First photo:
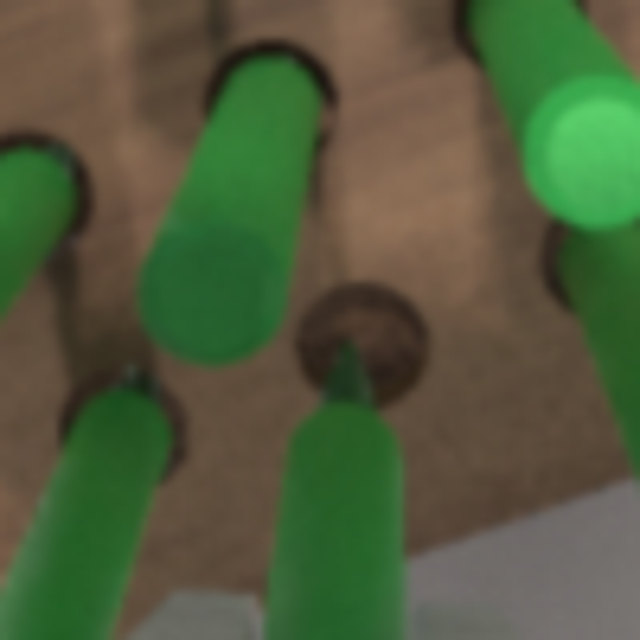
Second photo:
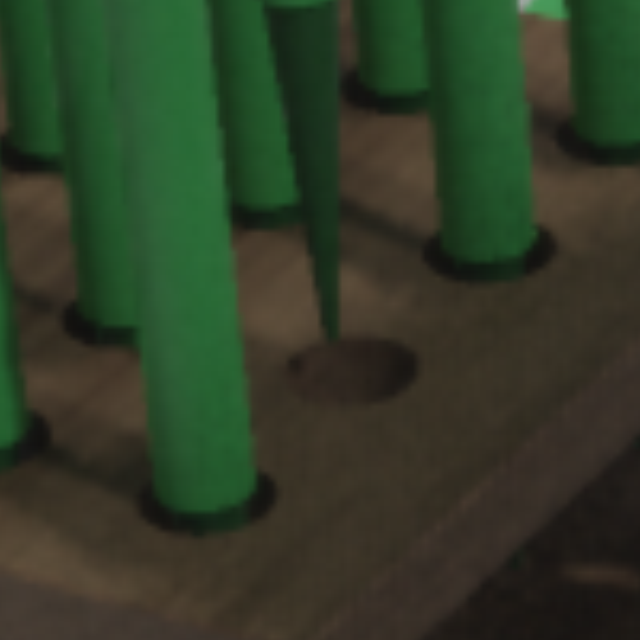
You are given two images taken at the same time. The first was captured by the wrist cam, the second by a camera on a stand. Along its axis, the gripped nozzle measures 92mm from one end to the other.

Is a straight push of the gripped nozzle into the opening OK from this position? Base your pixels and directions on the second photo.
Yes. It's lined up and straight, so slide it straight in.
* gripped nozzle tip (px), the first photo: (349, 346)
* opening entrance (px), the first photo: (363, 346)
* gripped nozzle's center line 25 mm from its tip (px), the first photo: (344, 442)
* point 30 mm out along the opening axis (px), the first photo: (360, 461)
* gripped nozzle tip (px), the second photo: (331, 337)
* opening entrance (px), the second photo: (351, 371)
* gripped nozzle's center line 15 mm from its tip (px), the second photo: (314, 153)
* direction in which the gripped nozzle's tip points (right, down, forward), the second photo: [0.05, 0.79, 0.61]
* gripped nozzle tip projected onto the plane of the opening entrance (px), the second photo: (334, 372)
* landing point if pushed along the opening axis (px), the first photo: (349, 337)
